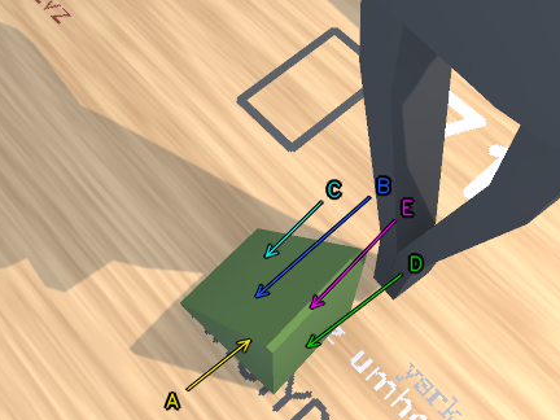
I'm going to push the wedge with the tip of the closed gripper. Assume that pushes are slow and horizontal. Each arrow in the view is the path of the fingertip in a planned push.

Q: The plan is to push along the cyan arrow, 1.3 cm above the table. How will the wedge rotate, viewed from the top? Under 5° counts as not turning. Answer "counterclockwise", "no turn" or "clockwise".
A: counterclockwise
